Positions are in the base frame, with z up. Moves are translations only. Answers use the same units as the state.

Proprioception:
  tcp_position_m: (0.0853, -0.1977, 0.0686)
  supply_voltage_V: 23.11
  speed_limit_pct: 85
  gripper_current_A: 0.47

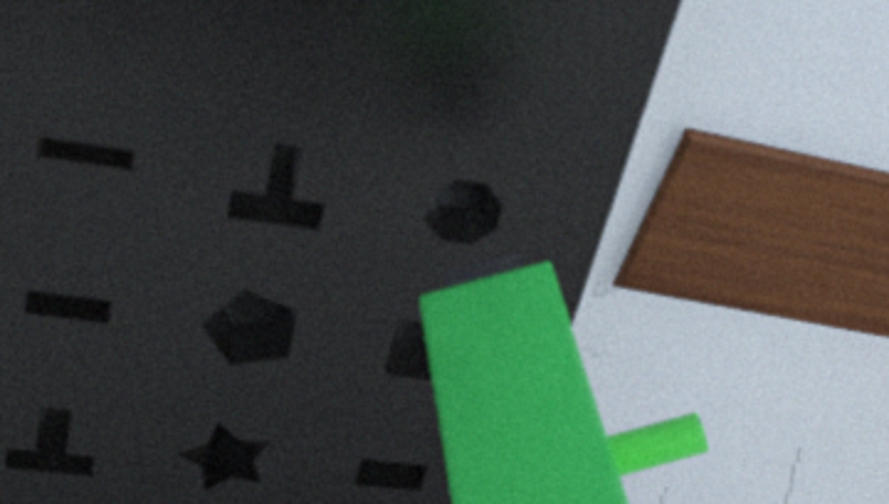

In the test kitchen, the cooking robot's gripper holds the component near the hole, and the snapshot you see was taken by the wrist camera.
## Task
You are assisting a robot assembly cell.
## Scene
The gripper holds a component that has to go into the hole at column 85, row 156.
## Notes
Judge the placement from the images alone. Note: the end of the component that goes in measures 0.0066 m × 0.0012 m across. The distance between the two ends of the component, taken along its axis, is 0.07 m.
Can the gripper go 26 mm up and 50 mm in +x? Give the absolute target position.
(0.1353, -0.1977, 0.0946)
